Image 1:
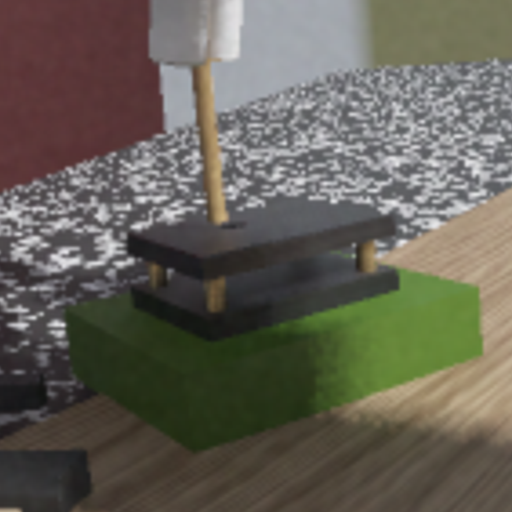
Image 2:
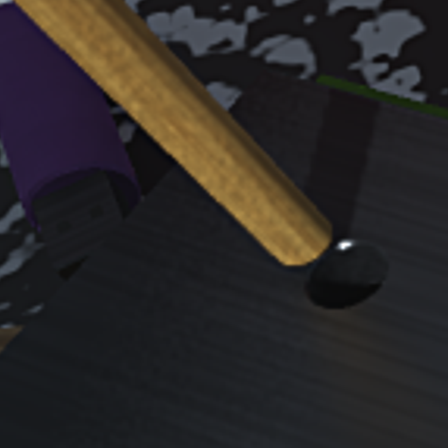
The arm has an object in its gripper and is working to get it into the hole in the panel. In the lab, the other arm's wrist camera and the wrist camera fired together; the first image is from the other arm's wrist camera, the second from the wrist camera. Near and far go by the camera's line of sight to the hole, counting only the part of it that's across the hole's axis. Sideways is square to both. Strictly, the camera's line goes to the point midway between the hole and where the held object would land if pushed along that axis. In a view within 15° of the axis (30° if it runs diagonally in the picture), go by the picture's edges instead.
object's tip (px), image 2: (303, 240)
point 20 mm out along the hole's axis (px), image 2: (229, 103)
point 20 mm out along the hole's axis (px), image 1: (225, 145)
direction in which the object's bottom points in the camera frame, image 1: [0.09, 0.98, 0.20]
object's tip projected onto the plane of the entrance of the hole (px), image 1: (218, 227)
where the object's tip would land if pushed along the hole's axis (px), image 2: (313, 254)
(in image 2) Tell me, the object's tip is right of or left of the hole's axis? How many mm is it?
left, 1.2 mm
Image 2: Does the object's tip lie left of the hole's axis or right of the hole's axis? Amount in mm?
left, 1.2 mm
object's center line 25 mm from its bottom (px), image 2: (98, 29)
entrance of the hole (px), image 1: (233, 225)
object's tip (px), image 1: (217, 220)
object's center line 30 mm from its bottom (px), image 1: (204, 100)
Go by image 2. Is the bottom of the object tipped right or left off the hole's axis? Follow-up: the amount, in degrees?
right, 6°
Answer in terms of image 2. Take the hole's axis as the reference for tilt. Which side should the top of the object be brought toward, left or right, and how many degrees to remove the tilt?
Right, 6°
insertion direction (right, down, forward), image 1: [0.09, 0.99, 0.09]
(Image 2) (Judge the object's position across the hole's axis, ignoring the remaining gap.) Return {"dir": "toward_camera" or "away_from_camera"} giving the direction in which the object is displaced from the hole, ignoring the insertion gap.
{"dir": "away_from_camera"}
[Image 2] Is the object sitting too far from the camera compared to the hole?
Yes
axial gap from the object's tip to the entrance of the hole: 1.9 mm
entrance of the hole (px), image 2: (347, 274)
